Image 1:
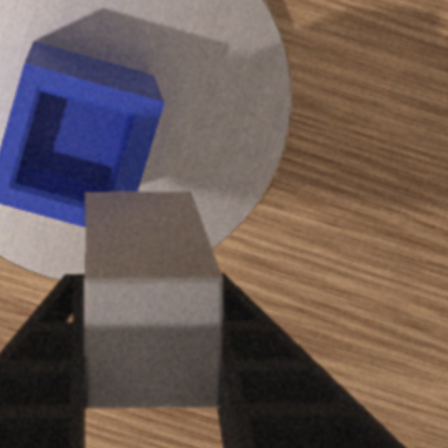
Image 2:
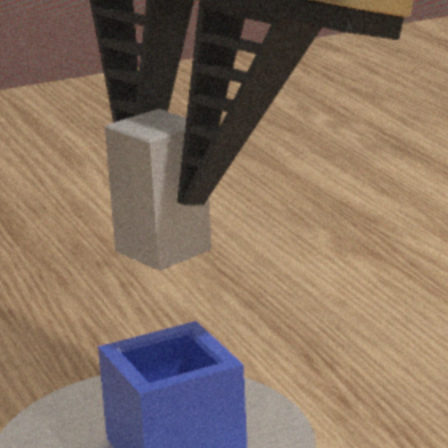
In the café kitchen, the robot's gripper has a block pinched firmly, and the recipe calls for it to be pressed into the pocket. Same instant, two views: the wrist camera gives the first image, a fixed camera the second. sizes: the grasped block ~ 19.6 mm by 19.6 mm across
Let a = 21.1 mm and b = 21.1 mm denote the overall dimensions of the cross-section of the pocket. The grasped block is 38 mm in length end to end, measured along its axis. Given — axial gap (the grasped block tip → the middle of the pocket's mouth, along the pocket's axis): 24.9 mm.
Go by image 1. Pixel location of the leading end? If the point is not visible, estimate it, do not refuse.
(138, 241)
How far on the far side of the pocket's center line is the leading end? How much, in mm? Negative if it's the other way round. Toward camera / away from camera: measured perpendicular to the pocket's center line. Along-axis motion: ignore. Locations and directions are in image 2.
15.9
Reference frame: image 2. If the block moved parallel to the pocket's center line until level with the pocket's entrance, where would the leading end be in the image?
(169, 329)
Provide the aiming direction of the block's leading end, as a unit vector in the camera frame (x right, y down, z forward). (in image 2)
[0.04, 0.91, 0.40]
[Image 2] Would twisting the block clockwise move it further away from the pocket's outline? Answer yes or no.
No
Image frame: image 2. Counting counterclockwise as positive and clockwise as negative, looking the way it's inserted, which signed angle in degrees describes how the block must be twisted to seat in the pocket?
-16.2°
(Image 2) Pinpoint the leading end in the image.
(163, 251)
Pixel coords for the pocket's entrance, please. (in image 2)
(169, 355)
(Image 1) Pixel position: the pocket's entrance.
(74, 151)
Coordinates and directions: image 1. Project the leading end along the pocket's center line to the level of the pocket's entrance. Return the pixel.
(131, 197)
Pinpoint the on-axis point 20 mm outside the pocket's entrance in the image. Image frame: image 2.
(165, 291)
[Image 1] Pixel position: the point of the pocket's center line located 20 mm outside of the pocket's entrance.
(72, 181)
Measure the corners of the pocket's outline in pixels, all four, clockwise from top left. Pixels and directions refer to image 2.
(120, 349), (187, 331), (219, 361), (149, 381)
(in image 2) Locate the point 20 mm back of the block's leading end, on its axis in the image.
(159, 186)
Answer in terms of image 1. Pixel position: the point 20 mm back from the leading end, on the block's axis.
(145, 288)
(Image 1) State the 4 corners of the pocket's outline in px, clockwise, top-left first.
(40, 91), (135, 118), (107, 210), (13, 184)
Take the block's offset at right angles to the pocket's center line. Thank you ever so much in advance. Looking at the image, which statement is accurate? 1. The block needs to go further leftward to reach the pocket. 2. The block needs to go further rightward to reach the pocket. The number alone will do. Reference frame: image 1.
1
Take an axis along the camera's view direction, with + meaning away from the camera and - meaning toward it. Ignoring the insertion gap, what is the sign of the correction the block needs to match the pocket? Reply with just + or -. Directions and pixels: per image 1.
-
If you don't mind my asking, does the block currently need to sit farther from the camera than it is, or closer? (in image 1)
closer
